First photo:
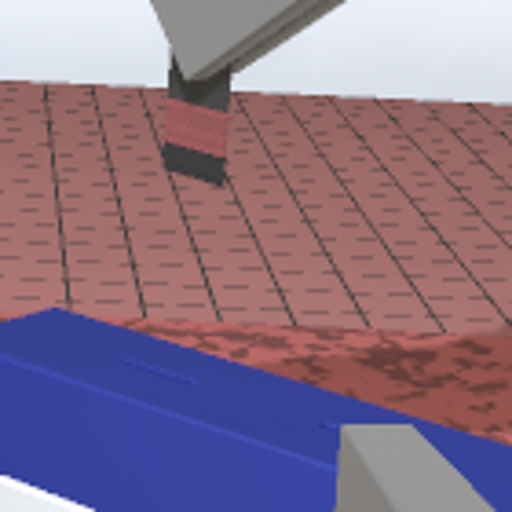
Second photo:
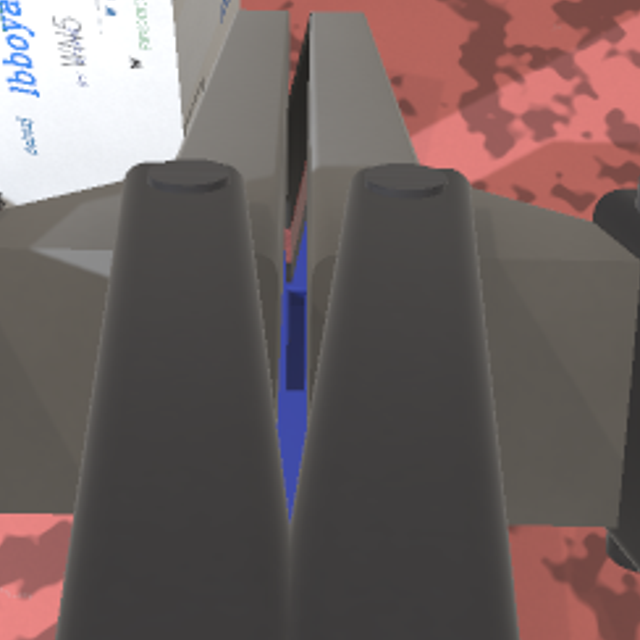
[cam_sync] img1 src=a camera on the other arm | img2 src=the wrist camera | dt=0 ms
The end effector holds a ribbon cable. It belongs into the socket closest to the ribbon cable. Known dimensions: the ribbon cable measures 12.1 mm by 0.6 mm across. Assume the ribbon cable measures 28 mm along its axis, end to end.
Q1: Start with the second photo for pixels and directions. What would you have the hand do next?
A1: Roll the ribbon cable 10° anticlockwise, as seen from its top. Move the ribbon cable 3.5 mm away from the viewer. Then push it straight in.
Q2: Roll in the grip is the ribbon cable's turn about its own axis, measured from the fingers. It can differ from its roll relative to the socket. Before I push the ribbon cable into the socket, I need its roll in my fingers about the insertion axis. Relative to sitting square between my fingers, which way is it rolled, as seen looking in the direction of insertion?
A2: Clockwise
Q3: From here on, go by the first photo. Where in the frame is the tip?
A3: [192, 177]
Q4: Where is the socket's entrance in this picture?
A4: [156, 371]
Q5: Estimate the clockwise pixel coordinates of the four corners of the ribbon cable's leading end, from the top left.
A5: [162, 168], [165, 168], [223, 186], [220, 186]
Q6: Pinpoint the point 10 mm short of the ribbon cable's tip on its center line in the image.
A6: [197, 105]
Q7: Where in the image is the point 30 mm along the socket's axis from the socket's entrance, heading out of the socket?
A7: [172, 168]
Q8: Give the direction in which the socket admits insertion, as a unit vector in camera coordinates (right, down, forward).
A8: [-0.05, 0.91, 0.41]
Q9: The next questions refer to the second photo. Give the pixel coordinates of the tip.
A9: [300, 233]
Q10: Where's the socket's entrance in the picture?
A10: [297, 338]
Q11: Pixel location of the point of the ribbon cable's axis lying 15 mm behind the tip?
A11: [299, 149]
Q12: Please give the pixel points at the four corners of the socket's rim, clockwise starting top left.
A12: [290, 289], [306, 289], [304, 388], [288, 388]
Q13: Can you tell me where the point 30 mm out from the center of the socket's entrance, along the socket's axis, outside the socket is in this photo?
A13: [300, 202]
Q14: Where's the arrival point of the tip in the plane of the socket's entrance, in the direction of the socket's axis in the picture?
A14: [297, 364]
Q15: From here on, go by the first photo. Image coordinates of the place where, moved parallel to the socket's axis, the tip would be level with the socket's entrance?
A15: [175, 377]
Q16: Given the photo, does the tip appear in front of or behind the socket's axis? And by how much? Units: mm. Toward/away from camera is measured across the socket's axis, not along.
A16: In front, 2.1 mm
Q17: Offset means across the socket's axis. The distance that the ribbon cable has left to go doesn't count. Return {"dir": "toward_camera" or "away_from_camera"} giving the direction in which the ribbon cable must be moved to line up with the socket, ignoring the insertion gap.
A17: {"dir": "away_from_camera"}
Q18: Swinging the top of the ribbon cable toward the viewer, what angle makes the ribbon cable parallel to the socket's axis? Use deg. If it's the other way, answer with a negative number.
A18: -1
